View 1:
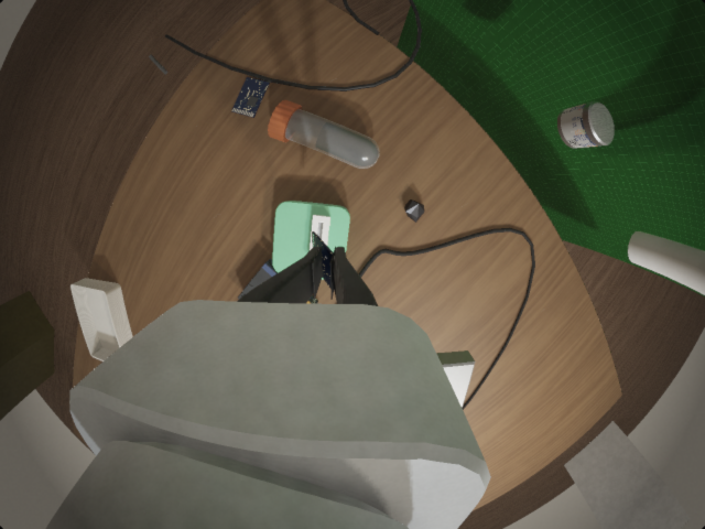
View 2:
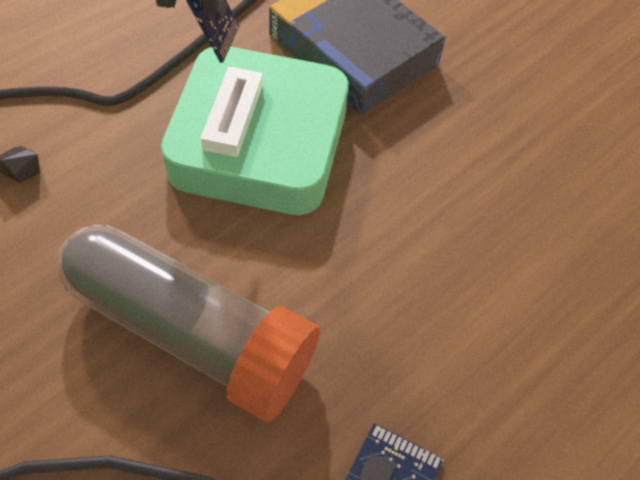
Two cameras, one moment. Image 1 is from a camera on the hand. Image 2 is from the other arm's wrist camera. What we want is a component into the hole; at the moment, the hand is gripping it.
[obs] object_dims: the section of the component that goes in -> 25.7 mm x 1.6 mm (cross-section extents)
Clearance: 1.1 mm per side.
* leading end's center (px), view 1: [313, 247]
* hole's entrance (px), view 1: [319, 239]
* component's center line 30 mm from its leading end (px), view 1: [328, 267]
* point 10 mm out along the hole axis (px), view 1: [317, 241]
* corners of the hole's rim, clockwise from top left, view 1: [318, 222], [323, 222], [319, 255], [315, 254]
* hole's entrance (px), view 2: [232, 104]
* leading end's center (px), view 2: [230, 44]
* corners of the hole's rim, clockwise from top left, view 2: [237, 78], [246, 80], [227, 132], [217, 130]
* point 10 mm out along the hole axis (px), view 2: [231, 87]
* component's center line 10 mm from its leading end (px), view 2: [217, 19]
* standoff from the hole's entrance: 31 mm
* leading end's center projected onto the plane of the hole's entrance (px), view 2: [234, 103]
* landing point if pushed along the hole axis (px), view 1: [318, 239]
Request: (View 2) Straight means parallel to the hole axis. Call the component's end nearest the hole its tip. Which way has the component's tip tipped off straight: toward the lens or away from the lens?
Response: Toward the lens, by 21°.
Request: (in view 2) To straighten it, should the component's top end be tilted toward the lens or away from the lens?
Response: Toward the lens, 21 degrees.
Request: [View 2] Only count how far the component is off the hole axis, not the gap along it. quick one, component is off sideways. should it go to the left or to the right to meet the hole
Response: to the left
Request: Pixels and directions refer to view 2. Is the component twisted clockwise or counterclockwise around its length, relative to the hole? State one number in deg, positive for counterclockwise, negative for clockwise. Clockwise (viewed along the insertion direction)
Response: 7
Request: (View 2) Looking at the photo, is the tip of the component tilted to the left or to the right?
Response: To the right.
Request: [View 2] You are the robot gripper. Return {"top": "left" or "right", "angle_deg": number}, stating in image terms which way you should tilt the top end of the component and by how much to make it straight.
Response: {"top": "right", "angle_deg": 23}
